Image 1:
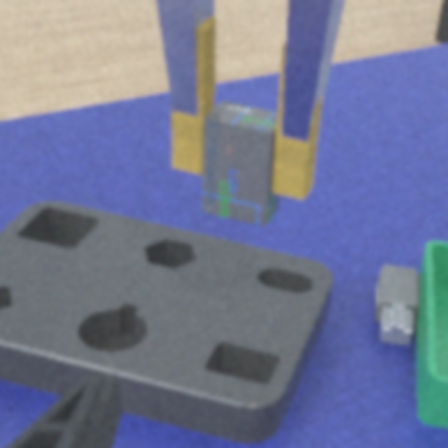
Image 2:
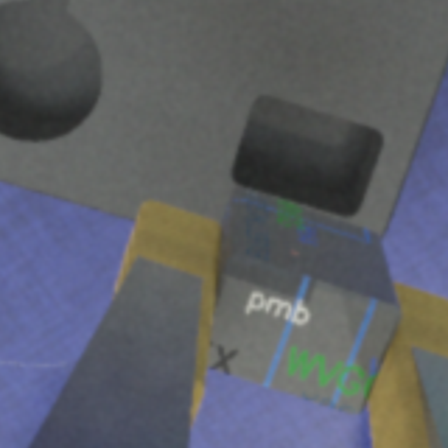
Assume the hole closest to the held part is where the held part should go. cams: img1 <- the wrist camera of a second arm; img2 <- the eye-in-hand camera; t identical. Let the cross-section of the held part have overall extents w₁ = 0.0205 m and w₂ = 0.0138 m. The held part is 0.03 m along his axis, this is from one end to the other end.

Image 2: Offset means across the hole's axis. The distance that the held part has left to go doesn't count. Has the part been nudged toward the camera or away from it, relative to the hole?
Toward it
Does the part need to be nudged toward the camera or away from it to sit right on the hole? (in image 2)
Away from it
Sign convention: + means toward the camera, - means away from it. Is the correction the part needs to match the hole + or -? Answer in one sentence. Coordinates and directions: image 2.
The correction is -.
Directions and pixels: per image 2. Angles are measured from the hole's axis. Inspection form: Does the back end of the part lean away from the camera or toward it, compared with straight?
The back end leans 2° toward the camera.
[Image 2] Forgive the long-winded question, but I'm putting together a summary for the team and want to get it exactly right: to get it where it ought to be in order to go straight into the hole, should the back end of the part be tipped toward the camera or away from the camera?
Away
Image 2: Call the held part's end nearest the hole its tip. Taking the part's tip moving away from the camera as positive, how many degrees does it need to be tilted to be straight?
-2°
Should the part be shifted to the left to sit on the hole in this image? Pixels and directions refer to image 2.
No
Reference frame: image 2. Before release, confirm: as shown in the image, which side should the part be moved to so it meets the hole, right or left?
Right
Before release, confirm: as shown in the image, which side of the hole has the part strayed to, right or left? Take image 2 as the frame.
Left
